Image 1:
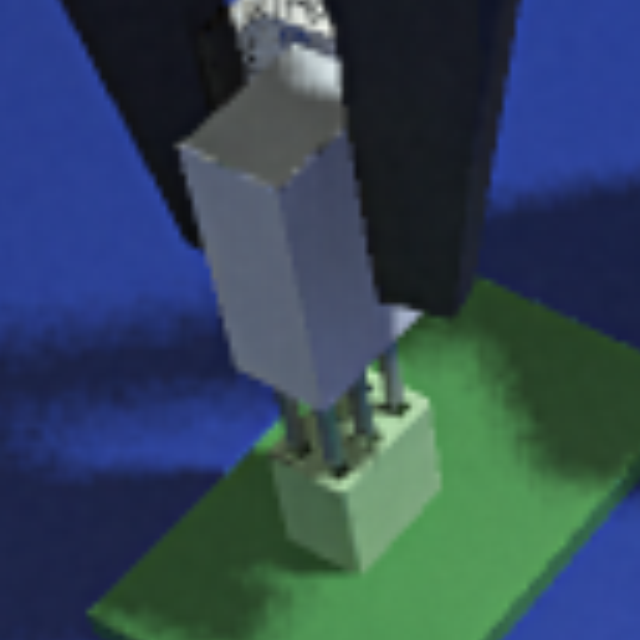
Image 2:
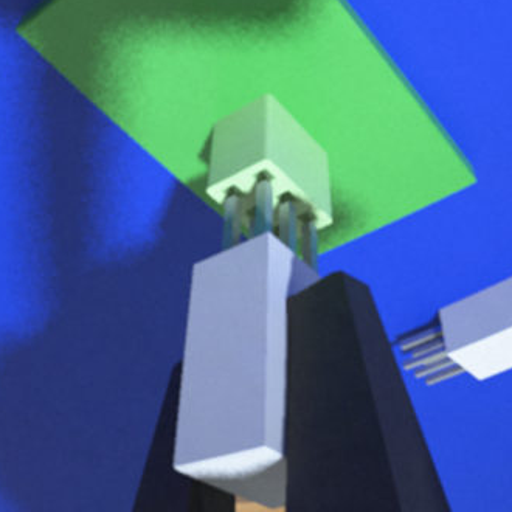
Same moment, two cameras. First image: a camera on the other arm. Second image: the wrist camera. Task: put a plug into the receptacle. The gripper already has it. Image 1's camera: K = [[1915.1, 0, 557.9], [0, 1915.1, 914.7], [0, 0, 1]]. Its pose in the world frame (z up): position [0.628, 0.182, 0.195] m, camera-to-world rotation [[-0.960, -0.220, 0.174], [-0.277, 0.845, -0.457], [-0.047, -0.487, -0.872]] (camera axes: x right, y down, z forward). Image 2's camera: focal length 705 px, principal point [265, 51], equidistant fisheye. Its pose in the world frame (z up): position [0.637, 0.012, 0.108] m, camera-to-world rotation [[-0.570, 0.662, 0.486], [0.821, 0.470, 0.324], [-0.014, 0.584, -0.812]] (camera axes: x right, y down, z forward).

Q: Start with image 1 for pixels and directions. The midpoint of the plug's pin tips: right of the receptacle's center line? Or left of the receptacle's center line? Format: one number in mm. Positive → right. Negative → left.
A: 0

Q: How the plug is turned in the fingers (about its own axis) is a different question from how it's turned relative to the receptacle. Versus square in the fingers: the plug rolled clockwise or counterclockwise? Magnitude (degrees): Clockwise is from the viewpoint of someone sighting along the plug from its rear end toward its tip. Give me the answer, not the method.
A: clockwise, 11 degrees
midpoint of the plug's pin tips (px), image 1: [346, 421]
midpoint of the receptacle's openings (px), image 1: [348, 426]
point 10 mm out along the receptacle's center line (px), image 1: [334, 356]
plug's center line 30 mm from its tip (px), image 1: [299, 186]
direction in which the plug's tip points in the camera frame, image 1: [0.05, 0.49, 0.87]
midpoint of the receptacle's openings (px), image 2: [270, 206]
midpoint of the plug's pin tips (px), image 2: [272, 213]
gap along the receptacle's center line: 1 mm
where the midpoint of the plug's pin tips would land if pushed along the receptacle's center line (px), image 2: [272, 207]
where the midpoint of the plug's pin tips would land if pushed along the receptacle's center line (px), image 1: [348, 428]
